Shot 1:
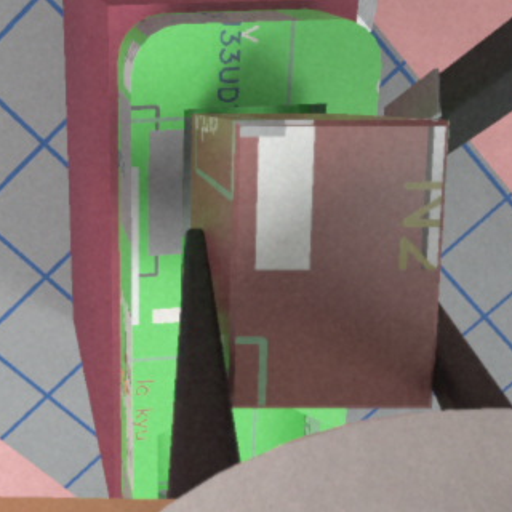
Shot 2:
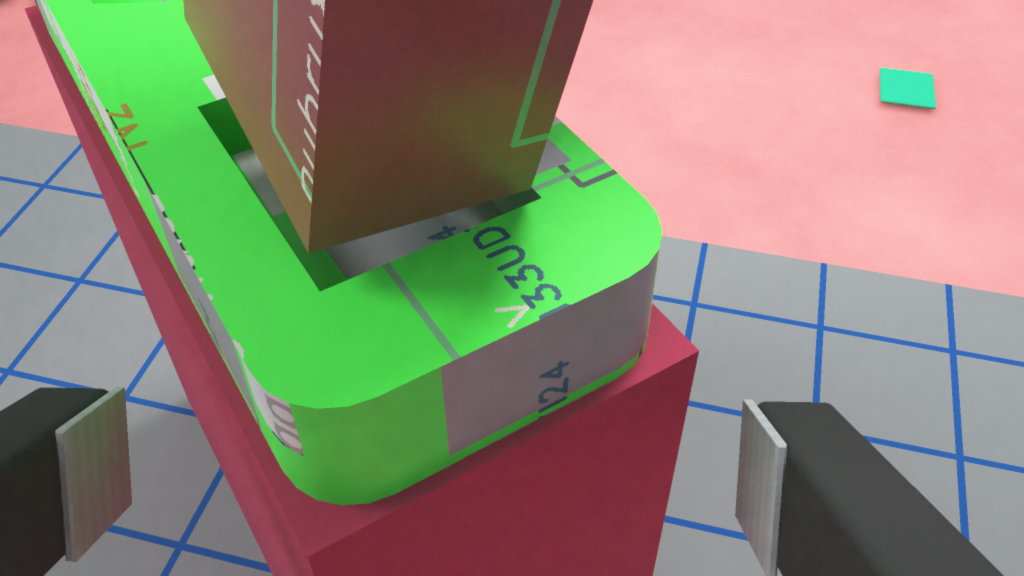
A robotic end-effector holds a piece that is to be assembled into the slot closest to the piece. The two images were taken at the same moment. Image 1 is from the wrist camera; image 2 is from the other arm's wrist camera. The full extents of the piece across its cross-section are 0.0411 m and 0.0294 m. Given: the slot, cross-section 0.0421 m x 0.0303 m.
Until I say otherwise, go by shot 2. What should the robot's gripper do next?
Swing the piece's tail end 11 degrees left and 9 degrees away from the camera, pivoting on its leading end. Then slide it straight in.
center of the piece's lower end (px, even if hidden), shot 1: [261, 213]
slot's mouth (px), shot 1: [251, 202]
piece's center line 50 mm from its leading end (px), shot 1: [321, 258]
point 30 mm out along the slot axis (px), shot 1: [298, 255]
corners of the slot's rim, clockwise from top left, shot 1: [184, 109], [327, 103], [312, 287], [180, 296]
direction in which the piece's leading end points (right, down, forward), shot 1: [0.00, -0.15, 0.99]
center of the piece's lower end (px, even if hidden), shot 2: [353, 106]
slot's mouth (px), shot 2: [360, 149]
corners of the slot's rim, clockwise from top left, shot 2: [197, 106], [390, 42], [541, 198], [319, 291]
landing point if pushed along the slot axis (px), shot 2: [360, 149]
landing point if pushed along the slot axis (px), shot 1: [251, 202]
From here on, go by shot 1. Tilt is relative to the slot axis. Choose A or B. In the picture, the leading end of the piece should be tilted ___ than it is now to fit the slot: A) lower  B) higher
B
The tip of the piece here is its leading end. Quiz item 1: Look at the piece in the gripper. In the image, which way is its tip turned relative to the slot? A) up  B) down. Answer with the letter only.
B
